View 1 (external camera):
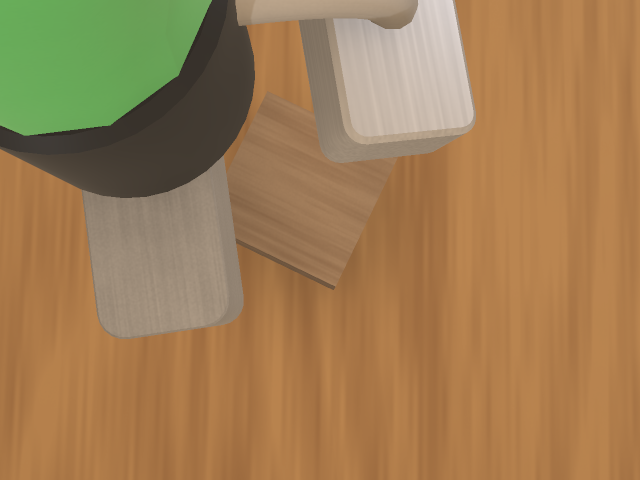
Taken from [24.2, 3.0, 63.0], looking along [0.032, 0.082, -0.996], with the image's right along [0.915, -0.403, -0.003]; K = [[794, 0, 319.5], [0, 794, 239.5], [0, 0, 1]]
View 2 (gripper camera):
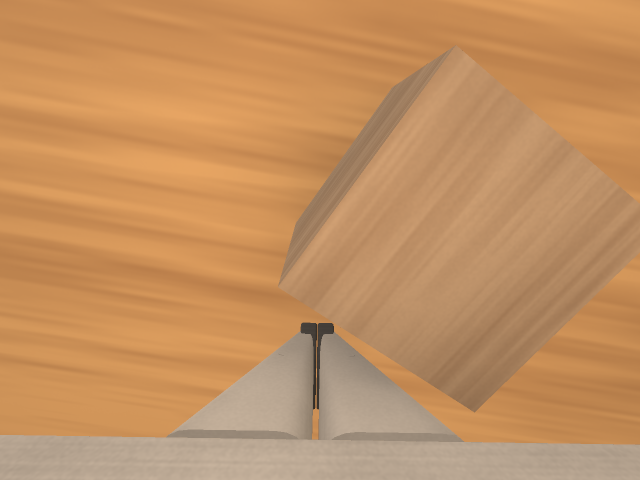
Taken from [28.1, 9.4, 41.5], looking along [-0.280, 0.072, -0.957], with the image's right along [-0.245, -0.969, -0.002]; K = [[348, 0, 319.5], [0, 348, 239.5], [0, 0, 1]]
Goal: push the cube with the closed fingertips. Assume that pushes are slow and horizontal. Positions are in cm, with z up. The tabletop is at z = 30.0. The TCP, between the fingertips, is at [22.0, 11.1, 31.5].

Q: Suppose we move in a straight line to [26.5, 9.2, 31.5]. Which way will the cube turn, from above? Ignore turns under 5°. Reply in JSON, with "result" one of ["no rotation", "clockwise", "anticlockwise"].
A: {"result": "clockwise"}

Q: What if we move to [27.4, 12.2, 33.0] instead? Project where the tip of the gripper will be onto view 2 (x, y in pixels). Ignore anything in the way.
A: [217, 195]

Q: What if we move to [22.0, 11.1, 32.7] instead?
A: [316, 361]

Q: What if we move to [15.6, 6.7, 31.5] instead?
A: [474, 458]
